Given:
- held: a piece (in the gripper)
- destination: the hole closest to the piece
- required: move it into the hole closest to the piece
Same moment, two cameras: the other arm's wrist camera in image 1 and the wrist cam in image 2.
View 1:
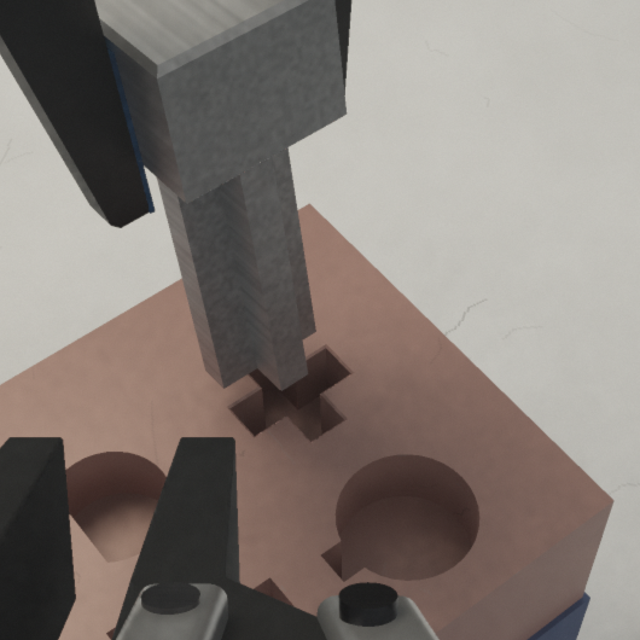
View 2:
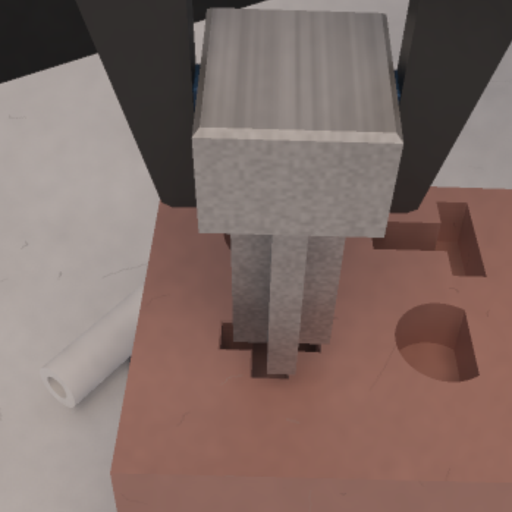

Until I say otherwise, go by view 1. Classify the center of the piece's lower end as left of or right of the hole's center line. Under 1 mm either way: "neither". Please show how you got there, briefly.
Bottom at [261, 350], hole at [290, 389]
Gap along the axis ≈ 8.2 mm
Pushed straight in, it lands at [263, 377]
Its miss has a component of 25.8 px left
Scale that way ≈ 5.53 px/mm
Offset = 25.8 / 5.53 = 4.7 mm
Answer: Left
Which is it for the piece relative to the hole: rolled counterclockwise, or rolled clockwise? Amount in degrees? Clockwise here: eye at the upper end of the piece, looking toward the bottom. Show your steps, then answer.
Across its bottom, its midline runs from [214, 379] to [306, 323]
Matched to the hole, that would run from [214, 379] to [306, 323]
So it's rolled about 0°
Answer: 0 degrees
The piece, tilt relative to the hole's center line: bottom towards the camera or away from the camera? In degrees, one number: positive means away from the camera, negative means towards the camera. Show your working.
If it were straight, the piece would be seen about 36° from end-on
It's seen about 44° from end-on
Its upper end leans 44 - 36 = 8° away from the camera, so its bottom points towards the camera
Answer: -8
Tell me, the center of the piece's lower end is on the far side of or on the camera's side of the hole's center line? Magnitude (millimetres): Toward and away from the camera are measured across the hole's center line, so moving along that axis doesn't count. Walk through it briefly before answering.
View 1: bottom at [261, 350], hole at [290, 389]
View 2: bottom at [281, 330], hole at [270, 335]
Let g be the gap along the axis, d the offset away from view 1's camera, and s the offset to the right in view 1
s ≈ -4.7 mm
In view 1 it looks 7.2 mm out along the axis: 0.57 g + 0.82 d + 0.01 s = 7.2
In view 2 it looks 1.2 mm out along the axis: 0.62 g - 0.67 d + 0.4 s = 1.2
Solving: g = 8.3 mm, d = 3.1 mm
Answer: Far side, 3.1 mm
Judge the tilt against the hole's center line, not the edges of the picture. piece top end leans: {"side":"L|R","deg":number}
{"side":"L","deg":4}
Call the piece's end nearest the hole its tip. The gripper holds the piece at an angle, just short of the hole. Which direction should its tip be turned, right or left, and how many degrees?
Left, 4 degrees
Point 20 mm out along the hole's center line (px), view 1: [286, 322]
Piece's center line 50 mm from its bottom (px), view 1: [214, 120]
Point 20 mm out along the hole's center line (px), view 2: [273, 273]
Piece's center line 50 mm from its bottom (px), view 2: [291, 172]
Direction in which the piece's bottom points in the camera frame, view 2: [-0.03, 0.68, 0.74]
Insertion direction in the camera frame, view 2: [-0.04, 0.77, 0.63]
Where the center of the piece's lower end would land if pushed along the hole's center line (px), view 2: [280, 355]
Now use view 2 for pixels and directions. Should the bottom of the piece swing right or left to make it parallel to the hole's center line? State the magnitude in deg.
0 degrees
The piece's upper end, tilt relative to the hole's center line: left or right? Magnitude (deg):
0 degrees
